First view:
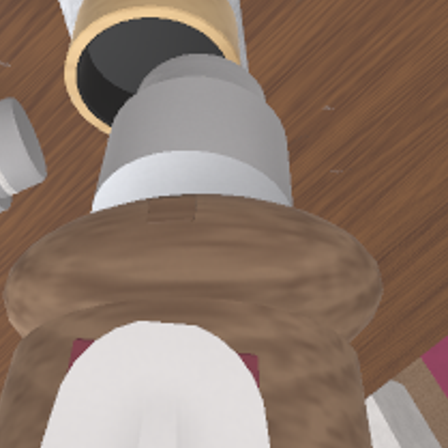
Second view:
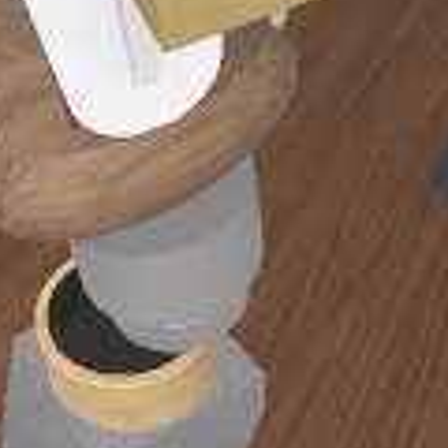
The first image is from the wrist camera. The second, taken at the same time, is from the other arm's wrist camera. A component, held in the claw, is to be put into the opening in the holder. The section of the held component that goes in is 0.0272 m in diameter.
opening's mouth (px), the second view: (125, 308)
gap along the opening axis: 2.3 mm
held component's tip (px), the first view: (200, 104)
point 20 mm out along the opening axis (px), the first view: (148, 151)
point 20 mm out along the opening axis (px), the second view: (113, 242)
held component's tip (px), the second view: (179, 298)
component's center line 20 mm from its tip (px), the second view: (163, 230)
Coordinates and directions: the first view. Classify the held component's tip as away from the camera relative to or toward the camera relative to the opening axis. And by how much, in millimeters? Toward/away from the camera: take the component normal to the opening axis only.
4.0 mm away
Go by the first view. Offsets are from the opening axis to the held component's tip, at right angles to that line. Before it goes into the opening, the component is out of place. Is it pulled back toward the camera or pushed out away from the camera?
Pushed out
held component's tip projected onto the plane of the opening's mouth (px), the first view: (200, 97)
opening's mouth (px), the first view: (153, 82)
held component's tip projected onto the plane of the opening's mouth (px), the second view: (179, 305)
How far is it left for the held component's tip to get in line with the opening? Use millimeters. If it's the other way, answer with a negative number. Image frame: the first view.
10.1
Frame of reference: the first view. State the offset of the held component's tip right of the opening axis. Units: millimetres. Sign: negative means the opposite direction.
10.1
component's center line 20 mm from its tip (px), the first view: (195, 173)
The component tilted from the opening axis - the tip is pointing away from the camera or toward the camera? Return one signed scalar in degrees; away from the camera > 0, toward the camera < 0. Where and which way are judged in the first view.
2.4
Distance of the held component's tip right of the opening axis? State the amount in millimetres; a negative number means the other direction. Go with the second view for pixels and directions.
10.7
